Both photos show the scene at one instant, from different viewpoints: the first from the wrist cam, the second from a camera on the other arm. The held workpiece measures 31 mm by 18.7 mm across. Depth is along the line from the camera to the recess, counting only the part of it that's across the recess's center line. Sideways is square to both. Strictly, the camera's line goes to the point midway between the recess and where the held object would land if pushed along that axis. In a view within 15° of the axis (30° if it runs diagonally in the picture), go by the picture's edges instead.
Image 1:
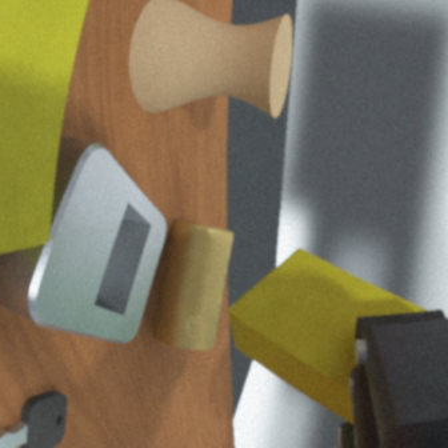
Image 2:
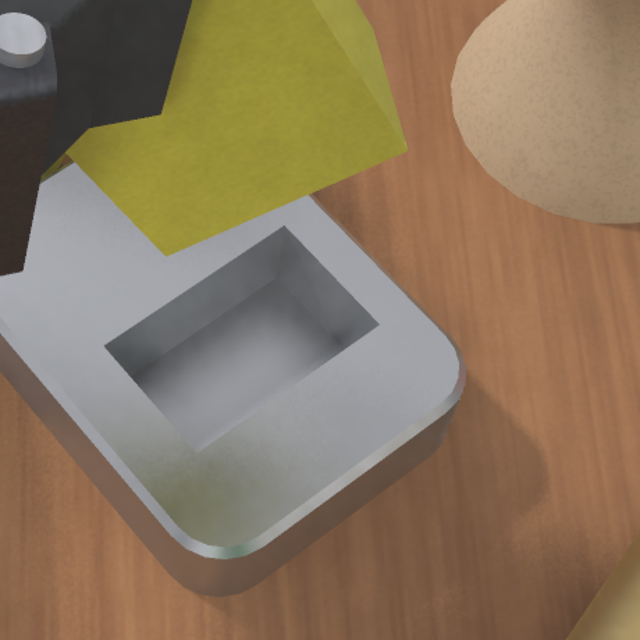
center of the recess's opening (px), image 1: (125, 261)
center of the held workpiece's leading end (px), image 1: (265, 296)
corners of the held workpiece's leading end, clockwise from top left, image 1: (227, 308), (295, 250), (296, 286), (234, 342)
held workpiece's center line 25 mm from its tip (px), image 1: (335, 338)
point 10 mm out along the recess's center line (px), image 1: (152, 269)
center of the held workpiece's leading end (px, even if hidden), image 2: (272, 147)
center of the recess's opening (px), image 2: (242, 335)
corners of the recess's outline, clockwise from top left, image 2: (103, 345), (284, 225), (380, 324), (196, 453)
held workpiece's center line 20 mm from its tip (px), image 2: (197, 49)
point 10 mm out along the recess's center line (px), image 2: (246, 299)
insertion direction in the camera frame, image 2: [-0.01, 0.44, 0.90]
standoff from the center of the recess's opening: 0.0467 m
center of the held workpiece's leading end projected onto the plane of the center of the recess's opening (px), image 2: (248, 341)
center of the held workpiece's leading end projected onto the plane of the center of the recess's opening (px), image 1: (126, 262)

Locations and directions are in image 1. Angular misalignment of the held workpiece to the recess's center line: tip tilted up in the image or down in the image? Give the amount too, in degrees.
up, 19°

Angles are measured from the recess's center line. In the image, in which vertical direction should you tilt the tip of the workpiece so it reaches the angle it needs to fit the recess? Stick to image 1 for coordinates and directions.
Down

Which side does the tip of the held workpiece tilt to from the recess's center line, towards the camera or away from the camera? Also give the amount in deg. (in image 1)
away, 21°

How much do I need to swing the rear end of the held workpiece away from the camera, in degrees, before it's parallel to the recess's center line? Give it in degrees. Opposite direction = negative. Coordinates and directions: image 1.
21

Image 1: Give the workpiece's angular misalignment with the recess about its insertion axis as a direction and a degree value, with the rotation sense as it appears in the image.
clockwise 29 deg

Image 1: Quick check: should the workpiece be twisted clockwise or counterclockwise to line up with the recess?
counterclockwise

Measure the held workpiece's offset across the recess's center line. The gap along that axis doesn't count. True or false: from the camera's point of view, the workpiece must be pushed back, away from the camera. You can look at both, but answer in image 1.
False

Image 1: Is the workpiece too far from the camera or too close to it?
Too far from the camera, by 1.4 mm.
